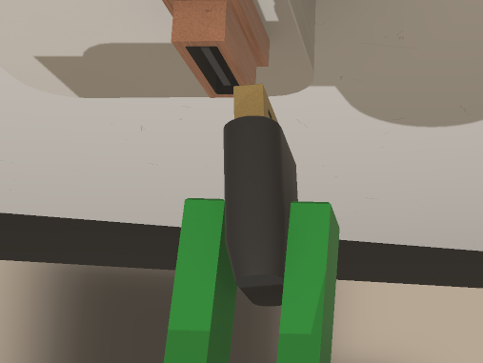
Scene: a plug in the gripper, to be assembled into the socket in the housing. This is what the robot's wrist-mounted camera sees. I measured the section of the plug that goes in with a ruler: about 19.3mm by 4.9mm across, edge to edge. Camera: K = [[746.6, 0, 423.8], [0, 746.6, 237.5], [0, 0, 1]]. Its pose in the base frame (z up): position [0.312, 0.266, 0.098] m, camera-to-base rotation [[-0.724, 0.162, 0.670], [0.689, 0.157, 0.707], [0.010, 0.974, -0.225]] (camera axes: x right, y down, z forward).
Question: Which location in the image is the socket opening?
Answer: (216, 71)
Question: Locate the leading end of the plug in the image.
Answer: (260, 112)
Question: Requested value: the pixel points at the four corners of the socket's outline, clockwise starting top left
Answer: (184, 46), (216, 45), (244, 93), (216, 94)
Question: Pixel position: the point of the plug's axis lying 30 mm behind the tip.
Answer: (266, 273)
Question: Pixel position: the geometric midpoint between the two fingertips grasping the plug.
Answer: (266, 211)
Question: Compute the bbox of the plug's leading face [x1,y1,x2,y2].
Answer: [233, 82, 284, 139]
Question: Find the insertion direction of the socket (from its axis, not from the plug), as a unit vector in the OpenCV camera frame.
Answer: [-0.01, -0.97, 0.23]
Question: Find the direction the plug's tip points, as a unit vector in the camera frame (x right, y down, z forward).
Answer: [-0.11, -0.94, 0.34]
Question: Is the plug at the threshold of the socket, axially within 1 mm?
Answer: No
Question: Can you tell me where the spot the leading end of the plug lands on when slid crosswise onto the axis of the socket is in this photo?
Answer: (213, 121)
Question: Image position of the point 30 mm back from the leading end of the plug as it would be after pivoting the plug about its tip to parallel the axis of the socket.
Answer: (253, 279)
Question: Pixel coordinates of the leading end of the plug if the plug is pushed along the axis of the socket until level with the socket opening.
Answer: (262, 61)
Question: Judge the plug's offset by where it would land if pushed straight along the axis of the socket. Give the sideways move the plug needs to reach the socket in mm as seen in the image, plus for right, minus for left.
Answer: -8.1 mm
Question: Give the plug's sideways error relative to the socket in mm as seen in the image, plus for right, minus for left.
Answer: +8.1 mm
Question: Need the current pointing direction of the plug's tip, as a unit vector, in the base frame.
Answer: [0.15, 0.02, -0.99]
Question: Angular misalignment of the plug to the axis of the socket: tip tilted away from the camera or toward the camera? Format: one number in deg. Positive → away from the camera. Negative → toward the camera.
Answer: 8.0
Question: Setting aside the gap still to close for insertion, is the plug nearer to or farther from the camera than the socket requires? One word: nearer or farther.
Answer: nearer
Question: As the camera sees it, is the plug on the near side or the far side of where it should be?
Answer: the near side
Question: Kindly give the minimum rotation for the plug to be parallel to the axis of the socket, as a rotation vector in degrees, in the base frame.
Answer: [-1, 9, 0]
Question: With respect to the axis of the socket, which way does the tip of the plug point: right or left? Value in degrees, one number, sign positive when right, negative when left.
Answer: -3.7
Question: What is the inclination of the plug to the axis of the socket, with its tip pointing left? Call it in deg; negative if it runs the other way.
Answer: 3.7
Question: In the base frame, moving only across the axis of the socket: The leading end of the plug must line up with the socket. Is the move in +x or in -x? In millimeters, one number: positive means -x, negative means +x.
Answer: -9.5
